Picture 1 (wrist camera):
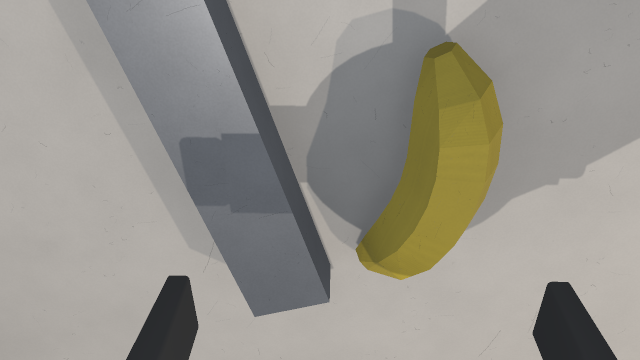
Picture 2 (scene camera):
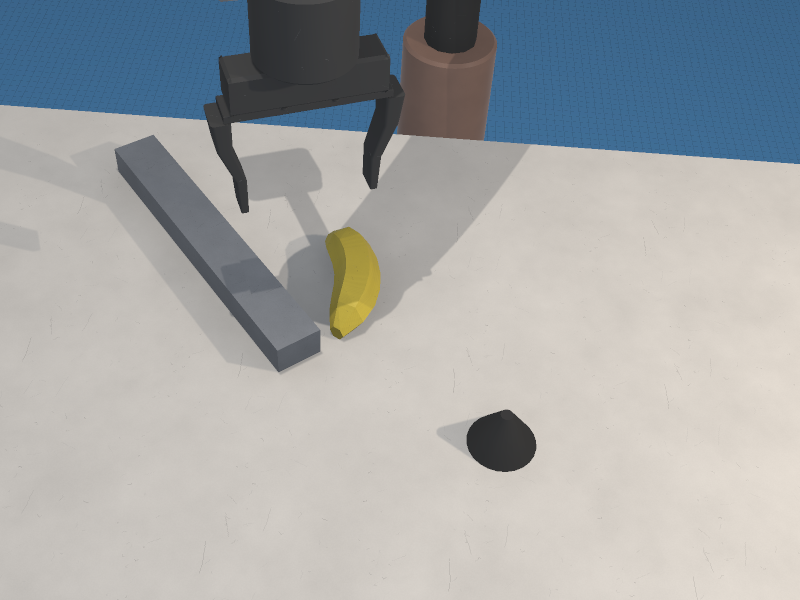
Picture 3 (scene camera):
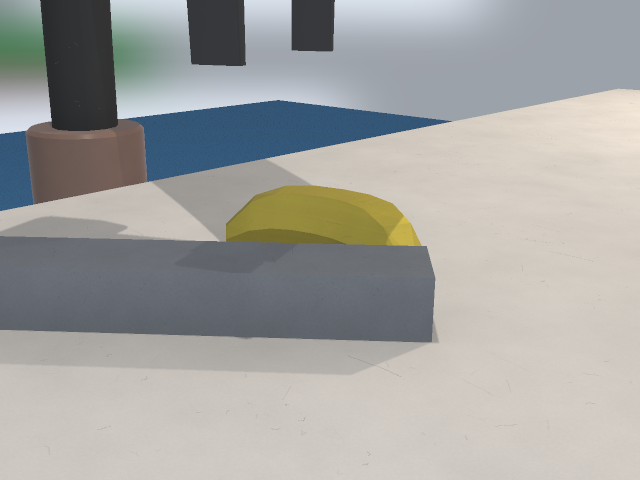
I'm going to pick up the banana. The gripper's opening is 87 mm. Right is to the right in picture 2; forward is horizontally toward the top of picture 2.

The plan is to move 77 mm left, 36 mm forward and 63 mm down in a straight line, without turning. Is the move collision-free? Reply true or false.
true
